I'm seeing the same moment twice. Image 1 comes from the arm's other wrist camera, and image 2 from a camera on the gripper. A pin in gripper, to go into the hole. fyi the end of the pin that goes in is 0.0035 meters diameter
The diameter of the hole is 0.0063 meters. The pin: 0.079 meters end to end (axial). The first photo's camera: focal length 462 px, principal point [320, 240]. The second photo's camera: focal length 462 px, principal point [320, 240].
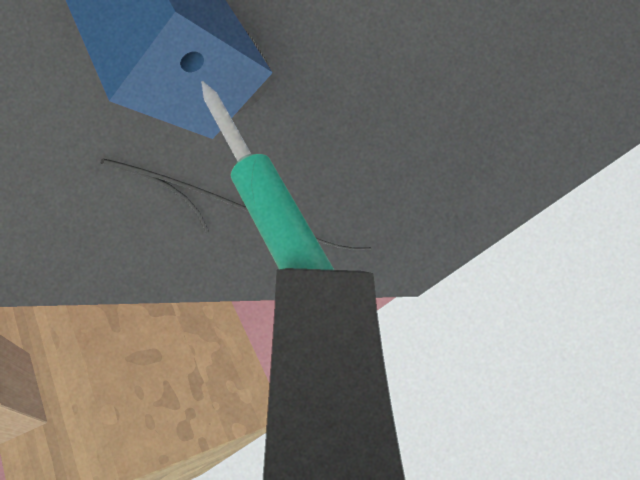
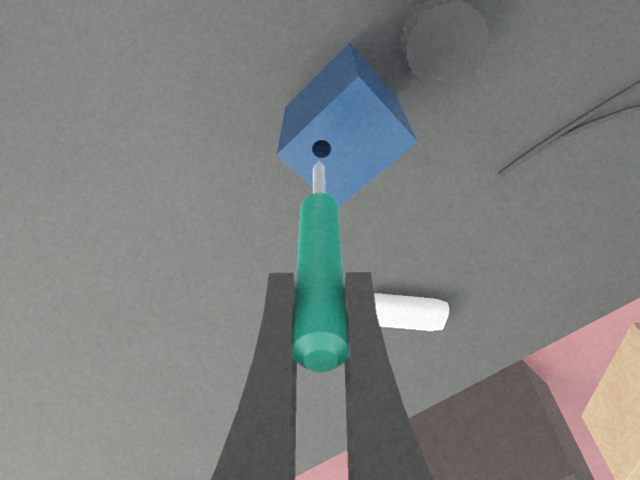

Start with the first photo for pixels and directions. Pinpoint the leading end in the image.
[202, 82]

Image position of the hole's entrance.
[192, 62]

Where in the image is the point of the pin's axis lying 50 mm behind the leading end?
[293, 245]

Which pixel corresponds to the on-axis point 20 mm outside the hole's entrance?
[222, 117]

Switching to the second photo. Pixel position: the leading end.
[318, 161]

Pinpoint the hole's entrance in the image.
[321, 149]

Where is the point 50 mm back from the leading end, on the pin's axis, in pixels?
[319, 258]

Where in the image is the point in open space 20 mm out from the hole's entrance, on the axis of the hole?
[322, 177]

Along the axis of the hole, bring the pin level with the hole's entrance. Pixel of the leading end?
[318, 150]

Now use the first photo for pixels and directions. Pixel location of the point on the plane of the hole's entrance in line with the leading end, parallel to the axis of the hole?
[190, 59]

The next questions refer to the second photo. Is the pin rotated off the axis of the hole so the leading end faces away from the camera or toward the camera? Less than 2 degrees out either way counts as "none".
none

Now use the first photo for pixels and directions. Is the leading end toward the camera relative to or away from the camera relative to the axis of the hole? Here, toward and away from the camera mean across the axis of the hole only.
Toward

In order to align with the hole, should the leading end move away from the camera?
Yes
